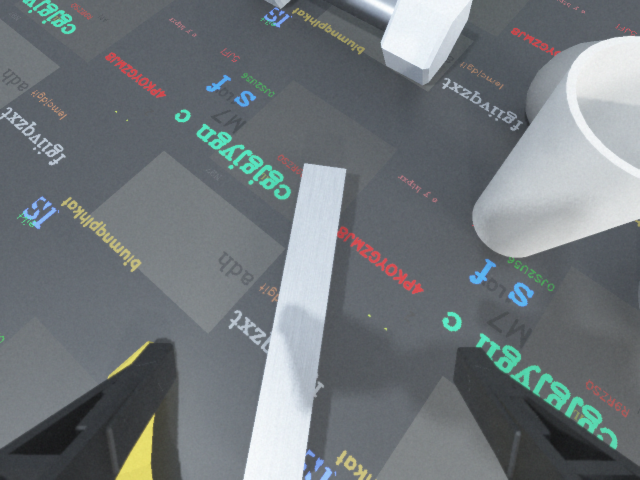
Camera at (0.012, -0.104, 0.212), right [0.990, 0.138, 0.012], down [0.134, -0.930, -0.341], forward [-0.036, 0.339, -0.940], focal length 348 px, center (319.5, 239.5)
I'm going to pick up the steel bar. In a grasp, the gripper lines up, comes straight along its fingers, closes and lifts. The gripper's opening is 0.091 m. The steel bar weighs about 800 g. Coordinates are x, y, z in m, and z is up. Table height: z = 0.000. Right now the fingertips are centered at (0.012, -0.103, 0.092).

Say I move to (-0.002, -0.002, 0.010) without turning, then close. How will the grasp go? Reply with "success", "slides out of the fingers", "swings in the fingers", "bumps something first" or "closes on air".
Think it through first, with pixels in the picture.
Open fingertips: (246, 195) and (387, 197)
Their height above the table: 0.010 m
Way in: clear.
The fingers overlap it by 0.018 m from their tips.
Width at the pads: 0.028 m
Once gripped, the pads press on it about 5° from head-on.
Weight: about 800 g
Center of mass: (303, 305)
That's more twist than the pads can resist.
Answer: swings in the fingers

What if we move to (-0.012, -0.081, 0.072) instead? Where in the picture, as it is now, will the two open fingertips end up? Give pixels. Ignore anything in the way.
(152, 293) and (378, 297)

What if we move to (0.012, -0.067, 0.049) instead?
(230, 282) and (421, 285)

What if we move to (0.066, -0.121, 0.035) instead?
(328, 421) and (527, 424)

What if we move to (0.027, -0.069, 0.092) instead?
(245, 265) and (499, 268)

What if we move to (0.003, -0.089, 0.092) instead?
(161, 312) and (427, 316)

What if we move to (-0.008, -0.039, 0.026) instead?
(217, 239) and (377, 241)

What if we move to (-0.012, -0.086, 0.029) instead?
(186, 321) and (363, 323)
